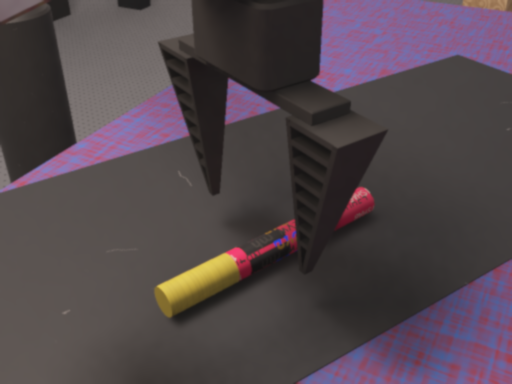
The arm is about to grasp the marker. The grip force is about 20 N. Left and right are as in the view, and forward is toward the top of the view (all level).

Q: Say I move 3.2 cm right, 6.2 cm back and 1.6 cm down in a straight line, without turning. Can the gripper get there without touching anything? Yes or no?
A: No
